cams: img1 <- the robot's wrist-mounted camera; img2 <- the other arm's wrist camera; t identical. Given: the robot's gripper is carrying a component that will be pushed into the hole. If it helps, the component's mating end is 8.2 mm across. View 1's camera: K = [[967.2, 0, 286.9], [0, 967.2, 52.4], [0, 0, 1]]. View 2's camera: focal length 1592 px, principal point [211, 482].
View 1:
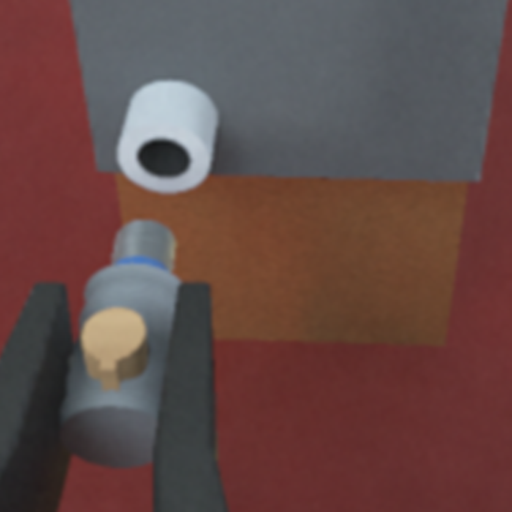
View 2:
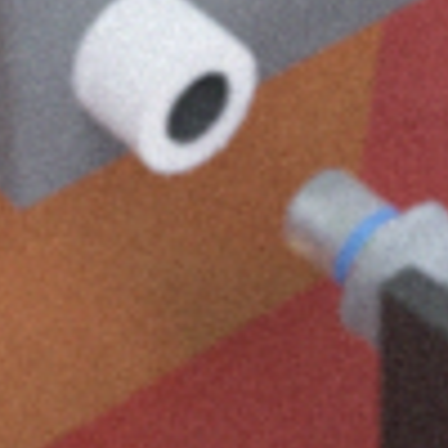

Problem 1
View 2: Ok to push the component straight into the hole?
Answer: Yes. It's lined up and straight, so push it straight in.
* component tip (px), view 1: [146, 239]
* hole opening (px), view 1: [163, 158]
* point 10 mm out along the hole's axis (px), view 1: [153, 205]
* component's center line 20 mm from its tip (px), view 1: [127, 361]
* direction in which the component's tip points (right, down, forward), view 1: [0.00, -0.59, 0.80]
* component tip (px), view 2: [314, 206]
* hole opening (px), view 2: [198, 108]
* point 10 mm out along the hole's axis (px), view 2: [266, 165]
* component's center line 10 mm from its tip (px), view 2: [392, 267]
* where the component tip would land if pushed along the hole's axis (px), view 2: [197, 108]
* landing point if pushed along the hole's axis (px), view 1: [163, 158]
